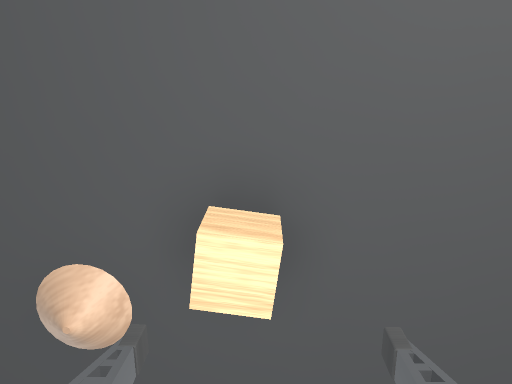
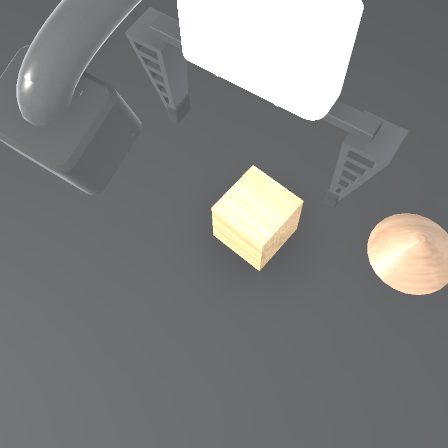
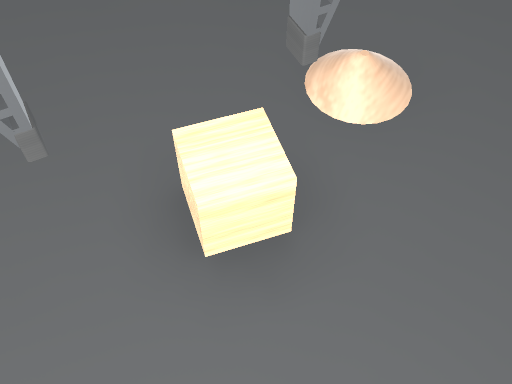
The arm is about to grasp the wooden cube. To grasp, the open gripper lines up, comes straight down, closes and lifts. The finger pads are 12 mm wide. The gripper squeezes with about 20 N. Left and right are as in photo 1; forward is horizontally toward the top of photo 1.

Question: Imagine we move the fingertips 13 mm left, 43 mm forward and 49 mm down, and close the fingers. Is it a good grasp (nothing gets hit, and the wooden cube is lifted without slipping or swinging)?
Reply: No

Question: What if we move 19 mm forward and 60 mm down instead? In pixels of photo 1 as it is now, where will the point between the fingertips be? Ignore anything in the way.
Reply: (264, 244)

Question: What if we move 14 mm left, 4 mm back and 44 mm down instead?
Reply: (238, 295)

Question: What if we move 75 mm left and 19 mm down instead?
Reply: (112, 312)

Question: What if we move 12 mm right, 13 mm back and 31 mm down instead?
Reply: (287, 324)
